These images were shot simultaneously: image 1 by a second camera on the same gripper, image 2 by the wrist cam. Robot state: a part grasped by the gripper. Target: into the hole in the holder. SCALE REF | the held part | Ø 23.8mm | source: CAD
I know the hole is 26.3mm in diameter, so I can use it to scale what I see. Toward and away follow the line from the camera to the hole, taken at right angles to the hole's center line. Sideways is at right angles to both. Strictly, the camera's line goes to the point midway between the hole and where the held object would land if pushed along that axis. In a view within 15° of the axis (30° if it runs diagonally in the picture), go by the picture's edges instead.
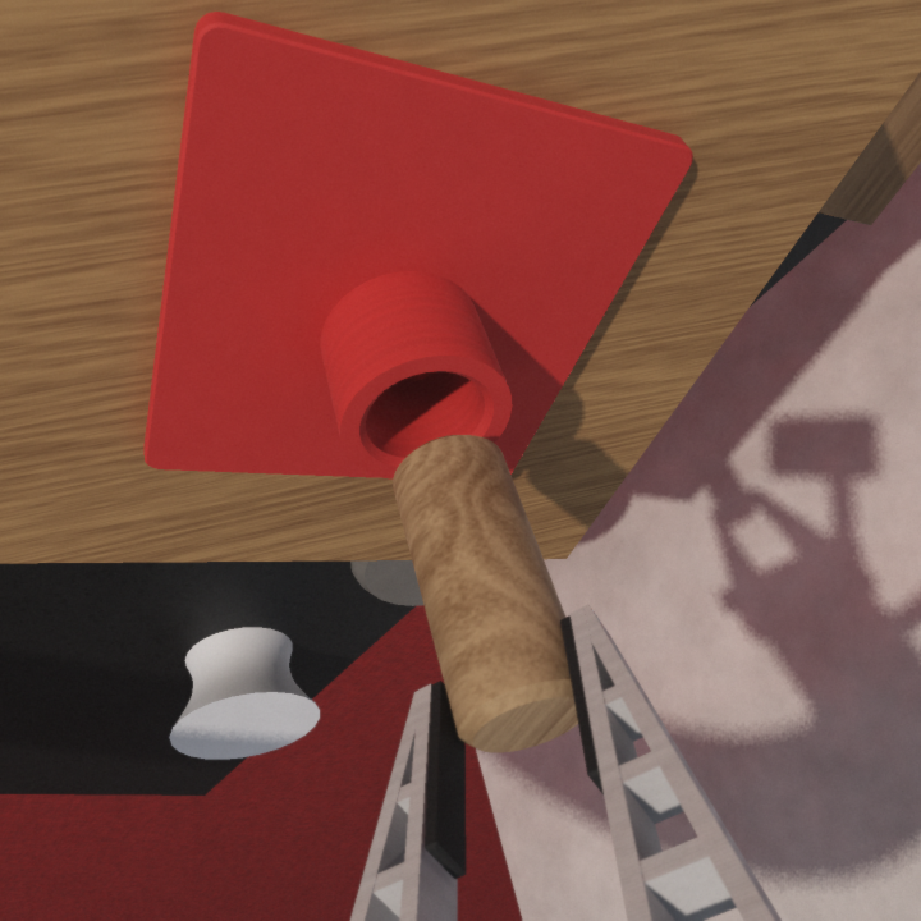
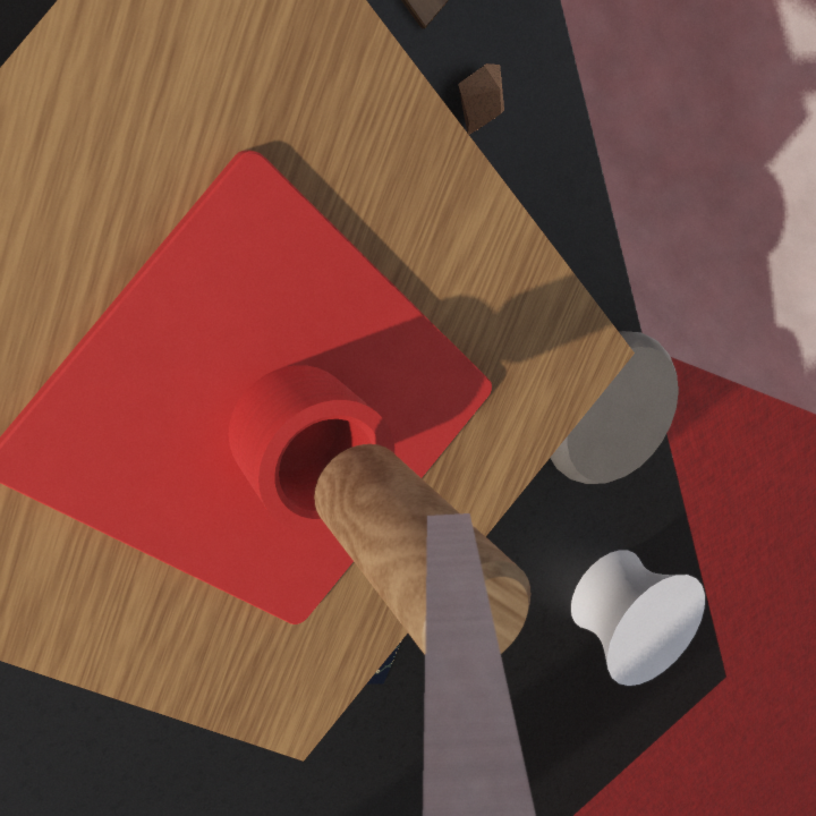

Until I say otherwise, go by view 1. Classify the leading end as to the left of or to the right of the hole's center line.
right
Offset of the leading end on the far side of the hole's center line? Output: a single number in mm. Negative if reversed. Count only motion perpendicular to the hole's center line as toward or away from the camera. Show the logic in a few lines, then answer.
View 1: leading end at (446, 467), hole at (427, 422)
View 2: leading end at (357, 484), hole at (329, 468)
Let g be the gap along the axis, d the offset away from view 1's camera, and s the offset to the right in view 1
s ≈ 0.9 mm
In view 1 it looks 10.1 mm out along the axis: 0.75 g + 0.67 d = 10.1
In view 2 it looks 2.3 mm across the axis (right is positive): 0.67 d + 0.74 s = 2.3
Solving: g = 11.3 mm, d = 2.4 mm
Answer: 2.4
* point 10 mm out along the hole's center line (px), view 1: (438, 457)
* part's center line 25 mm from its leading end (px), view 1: (478, 566)
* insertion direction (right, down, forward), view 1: [-0.25, -0.74, 0.62]
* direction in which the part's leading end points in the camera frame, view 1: [-0.25, -0.74, 0.62]
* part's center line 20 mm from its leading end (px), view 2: (393, 524)
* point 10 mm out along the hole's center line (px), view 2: (345, 485)
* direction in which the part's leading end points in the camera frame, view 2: [-0.47, -0.36, 0.81]
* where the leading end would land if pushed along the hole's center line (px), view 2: (339, 465)
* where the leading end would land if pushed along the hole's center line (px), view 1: (434, 428)
